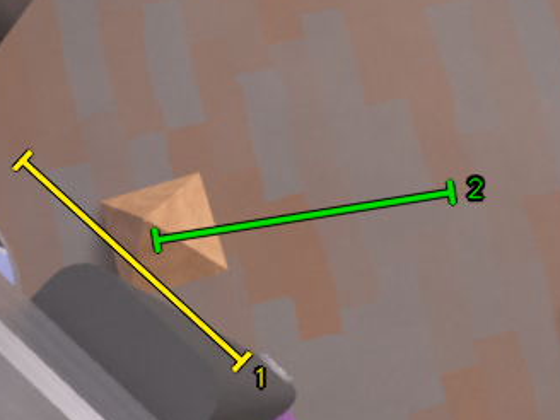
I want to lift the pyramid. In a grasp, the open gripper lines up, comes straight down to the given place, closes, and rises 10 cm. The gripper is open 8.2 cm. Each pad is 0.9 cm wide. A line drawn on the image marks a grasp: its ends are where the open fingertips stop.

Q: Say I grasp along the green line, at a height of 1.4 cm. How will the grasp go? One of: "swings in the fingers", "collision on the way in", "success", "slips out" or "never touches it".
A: collision on the way in
